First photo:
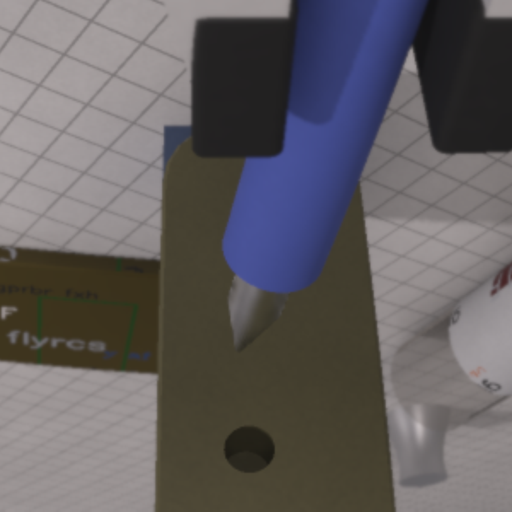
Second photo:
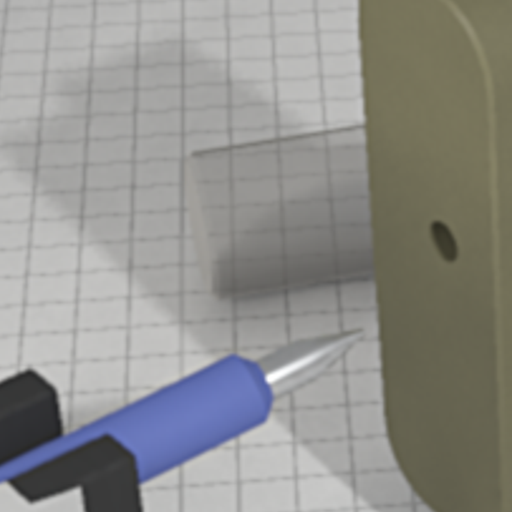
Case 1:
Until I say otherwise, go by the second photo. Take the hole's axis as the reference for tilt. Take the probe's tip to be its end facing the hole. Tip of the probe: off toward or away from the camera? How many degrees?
Toward, 14°

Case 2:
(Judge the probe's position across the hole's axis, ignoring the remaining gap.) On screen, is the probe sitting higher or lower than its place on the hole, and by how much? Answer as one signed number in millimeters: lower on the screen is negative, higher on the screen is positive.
-6.0 mm

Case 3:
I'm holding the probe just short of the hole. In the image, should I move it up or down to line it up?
up

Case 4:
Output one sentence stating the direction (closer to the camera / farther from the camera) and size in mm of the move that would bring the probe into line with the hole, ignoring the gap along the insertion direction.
Move it 3.0 mm closer to the camera.

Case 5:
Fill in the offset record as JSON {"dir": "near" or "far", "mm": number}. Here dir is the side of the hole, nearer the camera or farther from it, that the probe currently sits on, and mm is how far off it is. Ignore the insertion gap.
{"dir": "far", "mm": 3.0}
